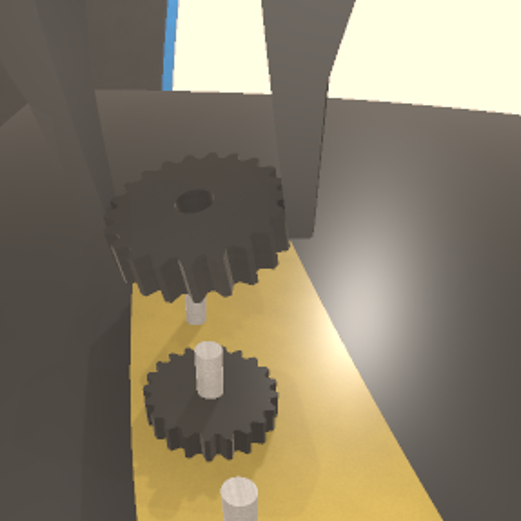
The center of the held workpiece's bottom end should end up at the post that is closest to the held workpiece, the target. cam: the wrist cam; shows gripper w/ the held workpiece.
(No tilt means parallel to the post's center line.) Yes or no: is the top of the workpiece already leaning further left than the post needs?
yes
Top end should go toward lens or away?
away
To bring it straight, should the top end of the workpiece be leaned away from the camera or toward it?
Lean it 11 degrees away from the camera.
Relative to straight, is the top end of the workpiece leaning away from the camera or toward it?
It leans 11 degrees toward the camera.
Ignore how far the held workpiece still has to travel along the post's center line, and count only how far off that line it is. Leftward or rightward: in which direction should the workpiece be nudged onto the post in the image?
Rightward
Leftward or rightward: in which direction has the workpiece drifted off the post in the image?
Leftward
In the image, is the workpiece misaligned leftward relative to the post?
Yes
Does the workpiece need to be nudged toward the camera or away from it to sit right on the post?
Away from it
